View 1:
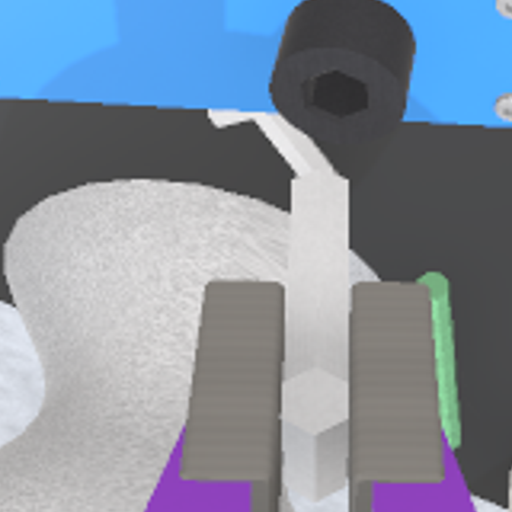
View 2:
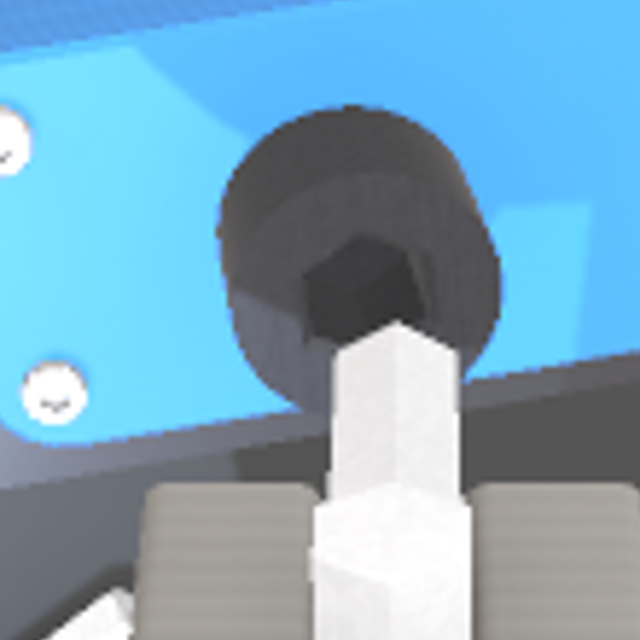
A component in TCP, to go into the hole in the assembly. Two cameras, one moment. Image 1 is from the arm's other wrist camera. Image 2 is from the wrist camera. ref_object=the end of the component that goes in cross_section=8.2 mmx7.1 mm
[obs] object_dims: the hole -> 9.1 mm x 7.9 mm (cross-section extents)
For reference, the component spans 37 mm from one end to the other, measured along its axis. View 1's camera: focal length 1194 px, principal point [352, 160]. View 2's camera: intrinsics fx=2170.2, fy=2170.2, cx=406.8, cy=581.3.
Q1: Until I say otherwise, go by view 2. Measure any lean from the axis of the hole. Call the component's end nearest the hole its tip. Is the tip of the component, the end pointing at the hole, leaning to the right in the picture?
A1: Yes
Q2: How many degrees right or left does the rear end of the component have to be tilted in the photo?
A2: 9° right.
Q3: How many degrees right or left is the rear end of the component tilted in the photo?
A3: 9° left.
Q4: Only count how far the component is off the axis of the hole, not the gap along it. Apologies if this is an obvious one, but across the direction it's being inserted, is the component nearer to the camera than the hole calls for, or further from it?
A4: nearer
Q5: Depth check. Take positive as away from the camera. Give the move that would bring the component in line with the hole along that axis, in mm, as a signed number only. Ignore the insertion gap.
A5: +2
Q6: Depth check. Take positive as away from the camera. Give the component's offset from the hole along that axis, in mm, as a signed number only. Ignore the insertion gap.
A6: -2
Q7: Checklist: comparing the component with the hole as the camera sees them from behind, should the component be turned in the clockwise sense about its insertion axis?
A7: No
